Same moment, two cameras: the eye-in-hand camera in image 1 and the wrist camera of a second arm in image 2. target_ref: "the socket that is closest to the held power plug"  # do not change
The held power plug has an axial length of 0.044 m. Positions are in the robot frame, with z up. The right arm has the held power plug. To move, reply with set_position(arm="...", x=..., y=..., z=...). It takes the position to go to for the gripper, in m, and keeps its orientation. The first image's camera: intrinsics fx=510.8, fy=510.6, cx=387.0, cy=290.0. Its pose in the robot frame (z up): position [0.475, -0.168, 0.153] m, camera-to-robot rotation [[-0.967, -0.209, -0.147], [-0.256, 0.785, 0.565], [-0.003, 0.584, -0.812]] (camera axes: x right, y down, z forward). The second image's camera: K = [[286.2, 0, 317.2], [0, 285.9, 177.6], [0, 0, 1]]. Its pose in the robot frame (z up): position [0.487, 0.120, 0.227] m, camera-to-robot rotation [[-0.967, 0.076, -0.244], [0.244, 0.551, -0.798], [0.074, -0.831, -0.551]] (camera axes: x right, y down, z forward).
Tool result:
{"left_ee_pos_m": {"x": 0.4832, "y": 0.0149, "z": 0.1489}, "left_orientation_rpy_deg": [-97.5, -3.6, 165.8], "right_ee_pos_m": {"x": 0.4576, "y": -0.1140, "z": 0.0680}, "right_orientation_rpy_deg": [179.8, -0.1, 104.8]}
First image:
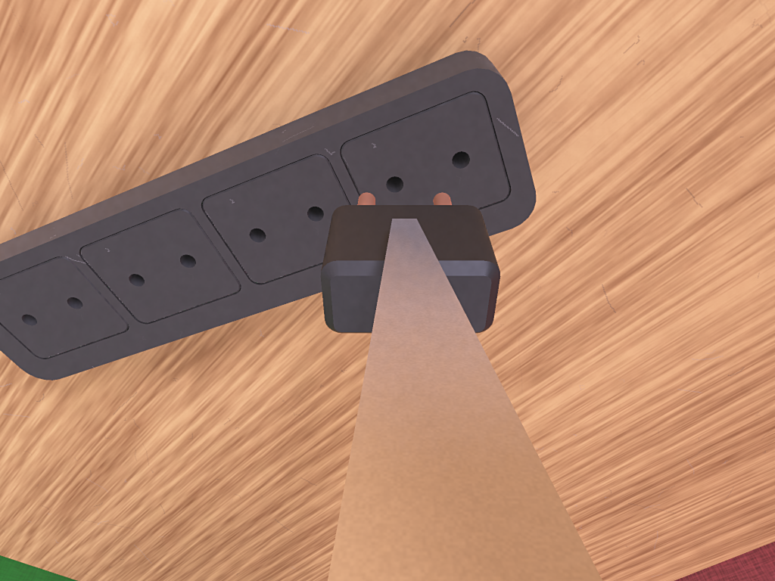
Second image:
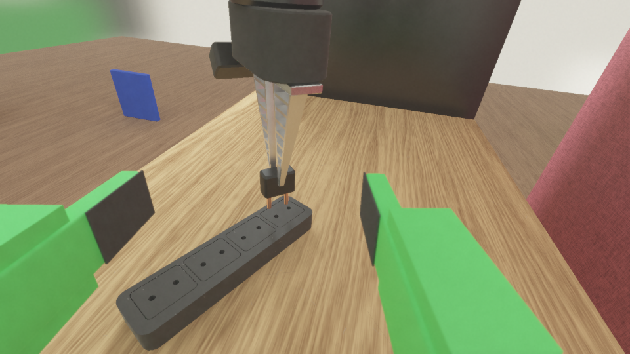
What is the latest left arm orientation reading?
[-97.5, -3.6, 165.8]
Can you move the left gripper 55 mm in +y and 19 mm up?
set_position(arm="left", x=0.4832, y=0.0699, z=0.1679)
